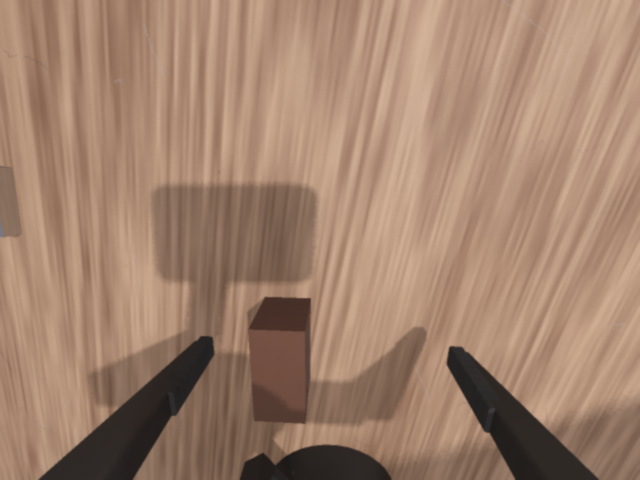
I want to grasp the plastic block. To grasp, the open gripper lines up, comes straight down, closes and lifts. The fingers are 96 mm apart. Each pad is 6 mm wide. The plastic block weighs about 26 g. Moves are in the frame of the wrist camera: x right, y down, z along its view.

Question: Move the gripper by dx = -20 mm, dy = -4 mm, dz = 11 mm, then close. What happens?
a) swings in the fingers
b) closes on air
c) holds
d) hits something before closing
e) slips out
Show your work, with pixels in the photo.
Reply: Open fingertips: (180, 328) and (391, 336)
Their height above the table: 15 mm
Way in: clear.
The fingers overlap it by 13 mm from their tips.
Width at the pads: 22 mm
Once gripped, the pads press on it head-on.
Weight: about 26 g
Center of mass: (283, 356), 13 mm horizontally from the middle of where it's gripped
The pads can hold that.
Answer: c

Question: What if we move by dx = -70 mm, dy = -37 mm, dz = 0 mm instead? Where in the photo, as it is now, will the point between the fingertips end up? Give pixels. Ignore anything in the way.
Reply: (159, 259)
